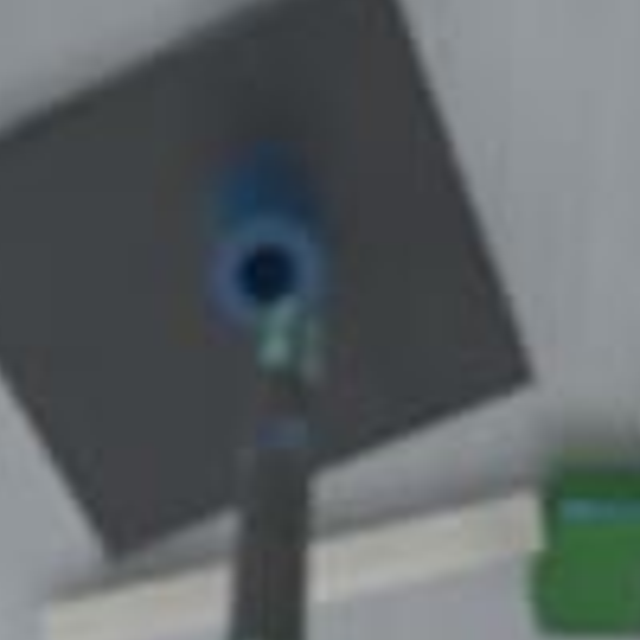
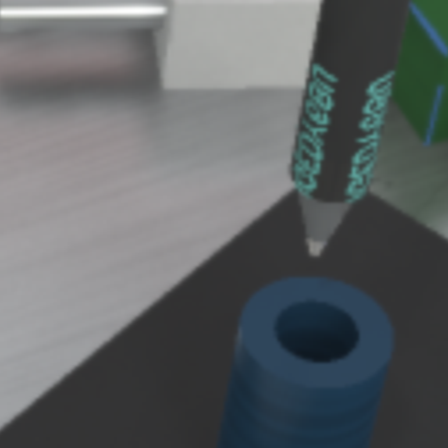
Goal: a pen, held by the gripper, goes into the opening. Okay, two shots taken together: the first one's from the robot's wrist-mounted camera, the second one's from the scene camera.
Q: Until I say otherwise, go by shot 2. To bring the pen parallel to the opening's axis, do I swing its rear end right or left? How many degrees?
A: 0°

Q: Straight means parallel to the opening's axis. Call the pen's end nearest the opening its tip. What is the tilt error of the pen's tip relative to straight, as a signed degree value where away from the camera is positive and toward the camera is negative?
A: +4°

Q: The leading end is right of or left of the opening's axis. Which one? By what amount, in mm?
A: Left, 1.7 mm

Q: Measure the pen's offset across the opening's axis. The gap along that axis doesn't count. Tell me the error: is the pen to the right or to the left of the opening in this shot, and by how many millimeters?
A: To the left, 1.7 millimeters

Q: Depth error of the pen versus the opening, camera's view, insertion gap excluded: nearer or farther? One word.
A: farther

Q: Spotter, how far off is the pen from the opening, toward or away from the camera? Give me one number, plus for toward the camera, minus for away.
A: -2.0 mm
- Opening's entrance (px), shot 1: (267, 275)
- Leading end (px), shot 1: (289, 301)
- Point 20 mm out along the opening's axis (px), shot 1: (270, 346)
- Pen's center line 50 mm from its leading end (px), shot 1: (276, 491)
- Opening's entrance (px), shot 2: (316, 331)
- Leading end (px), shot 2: (314, 253)
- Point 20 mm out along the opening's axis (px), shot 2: (349, 179)
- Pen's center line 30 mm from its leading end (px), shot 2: (360, 25)
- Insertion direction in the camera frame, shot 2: [0.01, 0.66, 0.75]
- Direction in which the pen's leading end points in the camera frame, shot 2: [0.03, 0.61, 0.79]
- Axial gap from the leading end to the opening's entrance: 8.1 mm
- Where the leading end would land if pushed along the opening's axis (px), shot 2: (302, 313)
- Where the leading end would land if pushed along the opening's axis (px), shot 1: (288, 274)
